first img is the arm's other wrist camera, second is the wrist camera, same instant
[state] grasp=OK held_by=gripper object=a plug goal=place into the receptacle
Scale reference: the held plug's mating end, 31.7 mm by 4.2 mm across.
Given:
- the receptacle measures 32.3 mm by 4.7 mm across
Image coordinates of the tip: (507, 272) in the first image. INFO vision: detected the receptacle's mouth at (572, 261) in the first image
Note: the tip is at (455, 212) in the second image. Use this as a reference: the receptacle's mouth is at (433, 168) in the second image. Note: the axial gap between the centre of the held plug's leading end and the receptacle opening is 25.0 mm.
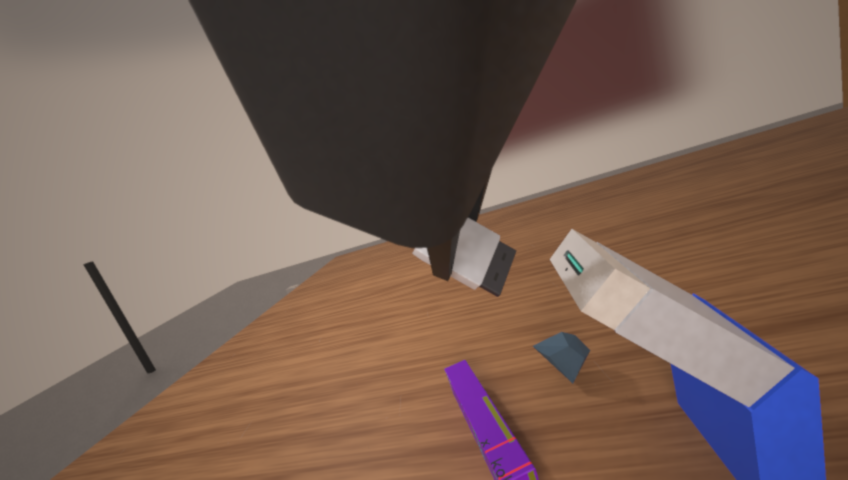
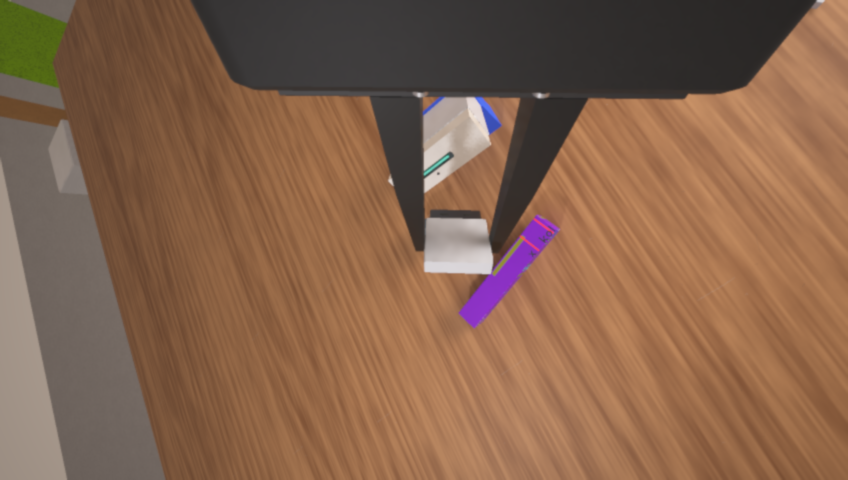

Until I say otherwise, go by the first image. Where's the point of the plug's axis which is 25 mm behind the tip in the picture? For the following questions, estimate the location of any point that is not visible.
(468, 250)
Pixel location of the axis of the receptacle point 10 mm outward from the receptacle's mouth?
(556, 252)
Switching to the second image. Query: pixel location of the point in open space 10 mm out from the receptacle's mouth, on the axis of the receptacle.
(433, 175)
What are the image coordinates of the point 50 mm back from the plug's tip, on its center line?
(457, 266)
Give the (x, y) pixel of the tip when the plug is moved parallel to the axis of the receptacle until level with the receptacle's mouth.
(454, 192)
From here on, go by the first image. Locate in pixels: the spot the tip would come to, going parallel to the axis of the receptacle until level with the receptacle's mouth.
(546, 295)
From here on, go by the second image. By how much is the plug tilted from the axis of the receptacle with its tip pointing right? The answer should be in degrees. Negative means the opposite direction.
0.0
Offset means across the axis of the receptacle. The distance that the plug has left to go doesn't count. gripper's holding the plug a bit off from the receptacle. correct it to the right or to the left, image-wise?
to the left
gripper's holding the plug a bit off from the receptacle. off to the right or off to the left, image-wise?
to the right
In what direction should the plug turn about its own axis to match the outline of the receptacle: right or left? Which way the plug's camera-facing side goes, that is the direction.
Left
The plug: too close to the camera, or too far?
Too far
